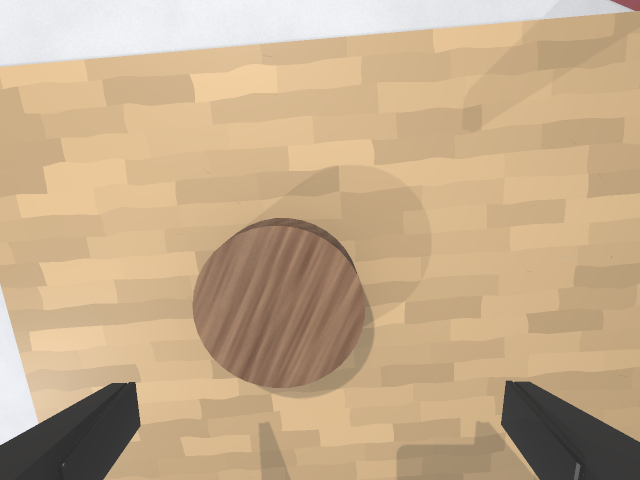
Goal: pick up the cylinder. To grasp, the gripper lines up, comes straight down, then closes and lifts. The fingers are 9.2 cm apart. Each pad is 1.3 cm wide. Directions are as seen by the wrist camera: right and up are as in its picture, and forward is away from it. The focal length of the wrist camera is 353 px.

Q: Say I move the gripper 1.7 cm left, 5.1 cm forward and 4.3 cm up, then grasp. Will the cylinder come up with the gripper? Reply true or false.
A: false
